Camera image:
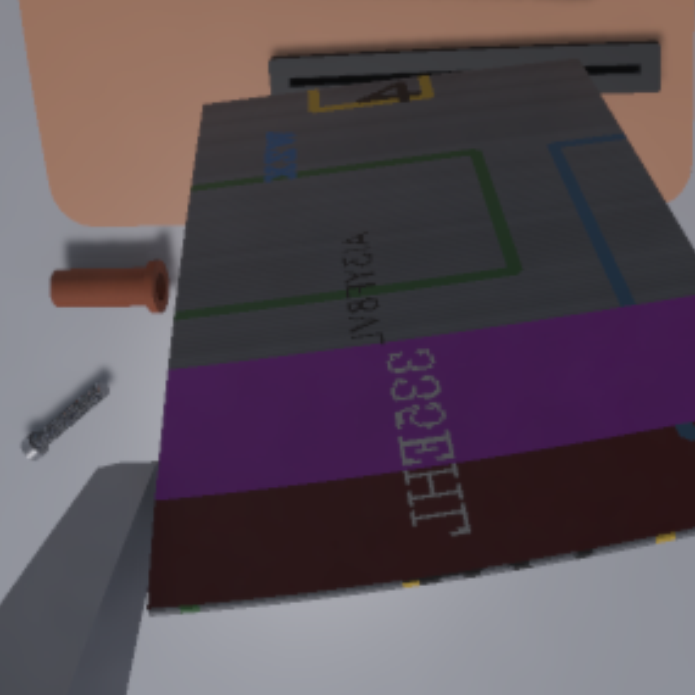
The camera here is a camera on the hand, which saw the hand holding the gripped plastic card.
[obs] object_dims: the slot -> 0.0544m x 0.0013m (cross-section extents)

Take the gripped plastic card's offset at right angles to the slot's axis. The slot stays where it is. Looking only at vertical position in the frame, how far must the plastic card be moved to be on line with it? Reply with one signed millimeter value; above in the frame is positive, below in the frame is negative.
-2.4 mm

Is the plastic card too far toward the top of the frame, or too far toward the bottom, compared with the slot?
Too far toward the top

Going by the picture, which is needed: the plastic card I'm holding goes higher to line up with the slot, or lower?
lower

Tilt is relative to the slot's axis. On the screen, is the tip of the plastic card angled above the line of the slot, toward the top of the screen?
Yes

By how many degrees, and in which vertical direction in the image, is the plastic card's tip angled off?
10° up

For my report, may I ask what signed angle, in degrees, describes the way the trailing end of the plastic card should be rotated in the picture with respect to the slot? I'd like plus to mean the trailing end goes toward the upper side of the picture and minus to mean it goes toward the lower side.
+10°

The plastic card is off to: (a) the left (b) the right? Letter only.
a

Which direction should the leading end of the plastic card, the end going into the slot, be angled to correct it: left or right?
right
